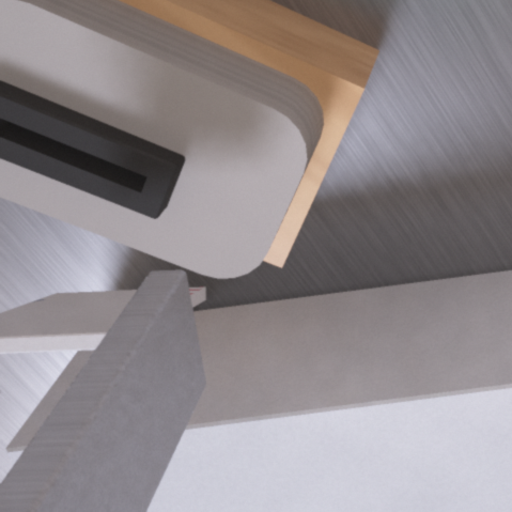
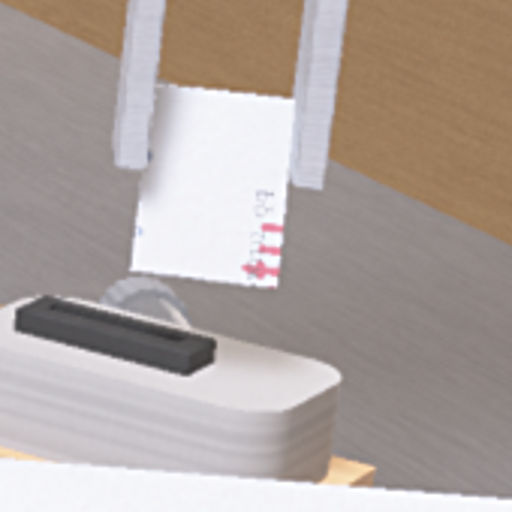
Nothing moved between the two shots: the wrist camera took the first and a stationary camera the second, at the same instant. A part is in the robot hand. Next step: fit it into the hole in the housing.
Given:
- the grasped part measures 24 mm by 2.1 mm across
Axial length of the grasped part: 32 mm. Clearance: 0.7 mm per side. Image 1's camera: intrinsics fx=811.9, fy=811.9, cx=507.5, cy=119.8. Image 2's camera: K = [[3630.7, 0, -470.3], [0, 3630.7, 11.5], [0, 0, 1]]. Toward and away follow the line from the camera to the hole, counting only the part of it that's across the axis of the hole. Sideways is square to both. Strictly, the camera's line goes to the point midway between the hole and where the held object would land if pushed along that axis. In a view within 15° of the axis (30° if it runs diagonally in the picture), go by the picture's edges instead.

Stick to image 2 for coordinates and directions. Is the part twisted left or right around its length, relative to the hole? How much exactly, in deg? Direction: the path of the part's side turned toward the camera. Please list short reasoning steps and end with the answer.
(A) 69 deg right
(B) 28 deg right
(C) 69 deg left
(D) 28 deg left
Across its leading end, its midline runs from (131, 270) to (275, 288)
Matched to the hole, that would run from (137, 275) to (271, 283)
So it's rolled about 28° right
So: B
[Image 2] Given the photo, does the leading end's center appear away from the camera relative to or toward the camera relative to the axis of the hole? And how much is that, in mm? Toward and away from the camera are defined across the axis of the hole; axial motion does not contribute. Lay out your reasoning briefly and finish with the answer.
Image 2: leading end at (203, 279), hole at (115, 322)
Image 1: leading end at (131, 296), hole at (72, 156)
Let g be the gap along the axis, d the offset away from image 2's camera, and s the offset to the right in image 2
s ≈ 13.8 mm
In image 2 it looks 9.0 mm out along the axis: 0.96 g + 0.28 d = 9.0
In image 1 it looks 22.7 mm across the axis (down is positive): -0.75 d + 0.66 s = 22.7
Solving: g = 14.7 mm, d = -18.1 mm
So: Toward, 18.1 mm
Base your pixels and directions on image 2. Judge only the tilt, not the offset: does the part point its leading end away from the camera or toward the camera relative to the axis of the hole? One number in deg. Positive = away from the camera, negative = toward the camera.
-22
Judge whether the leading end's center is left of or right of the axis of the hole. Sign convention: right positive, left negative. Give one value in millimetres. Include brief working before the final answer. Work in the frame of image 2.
Leading end at (203, 279), hole at (115, 322)
Gap along the axis ≈ 14.8 mm
Pushed straight in, it lands at (193, 363)
Its miss has a component of 81.8 px right
Scale that way ≈ 5.93 px/mm
Offset = 81.8 / 5.93 = 13.8 mm
So: 13.8
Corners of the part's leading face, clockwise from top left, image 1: (57, 292), (205, 286), (206, 299), (57, 305)
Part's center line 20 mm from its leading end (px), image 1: (70, 323)
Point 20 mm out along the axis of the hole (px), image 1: (9, 209)
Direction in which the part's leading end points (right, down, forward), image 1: [-0.04, 0.03, 1.00]
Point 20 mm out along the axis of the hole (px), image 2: (128, 212)
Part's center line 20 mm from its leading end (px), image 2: (215, 162)
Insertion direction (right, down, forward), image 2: [-0.08, 0.97, 0.22]
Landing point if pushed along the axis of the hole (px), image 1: (164, 250)
